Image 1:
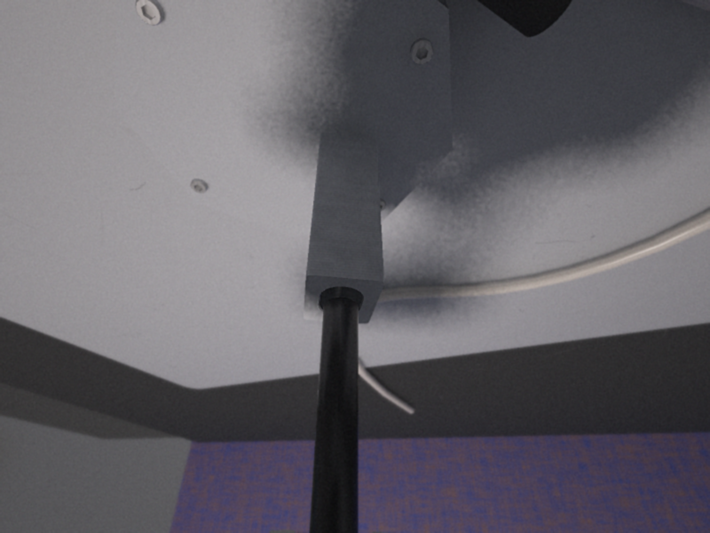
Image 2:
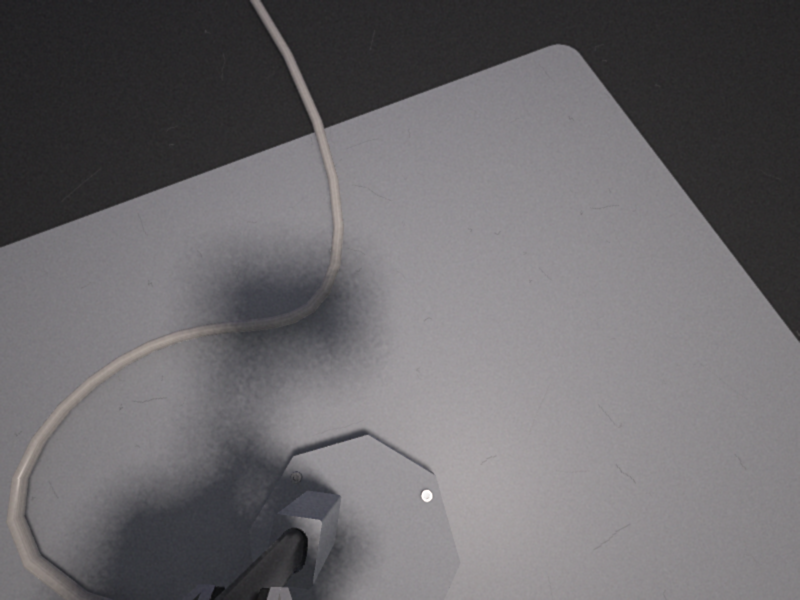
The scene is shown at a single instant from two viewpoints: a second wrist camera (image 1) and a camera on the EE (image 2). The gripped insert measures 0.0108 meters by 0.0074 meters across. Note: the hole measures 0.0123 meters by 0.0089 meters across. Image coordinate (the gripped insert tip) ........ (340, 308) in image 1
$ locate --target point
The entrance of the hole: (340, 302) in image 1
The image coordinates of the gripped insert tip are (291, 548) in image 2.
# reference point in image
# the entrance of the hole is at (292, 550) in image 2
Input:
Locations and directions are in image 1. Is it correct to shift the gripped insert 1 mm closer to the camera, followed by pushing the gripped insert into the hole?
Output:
No. Twist the gripped insert 6° clockwise, as seen from its rear end. Then make that move, and guide it straight in.

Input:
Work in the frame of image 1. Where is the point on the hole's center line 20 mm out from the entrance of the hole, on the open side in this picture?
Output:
(337, 398)

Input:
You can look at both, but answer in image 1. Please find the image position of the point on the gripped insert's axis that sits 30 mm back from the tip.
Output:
(335, 469)

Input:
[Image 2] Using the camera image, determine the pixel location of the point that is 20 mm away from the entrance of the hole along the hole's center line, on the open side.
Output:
(273, 574)

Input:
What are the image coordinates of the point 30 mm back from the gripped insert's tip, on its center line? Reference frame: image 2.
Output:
(259, 585)

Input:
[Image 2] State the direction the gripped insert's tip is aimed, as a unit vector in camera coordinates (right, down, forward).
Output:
[0.01, 0.30, 0.95]

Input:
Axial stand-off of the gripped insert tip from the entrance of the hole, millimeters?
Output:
1 mm

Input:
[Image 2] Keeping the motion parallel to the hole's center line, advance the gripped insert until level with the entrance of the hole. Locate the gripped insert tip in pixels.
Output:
(292, 547)

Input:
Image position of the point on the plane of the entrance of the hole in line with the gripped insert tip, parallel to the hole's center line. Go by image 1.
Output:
(340, 304)
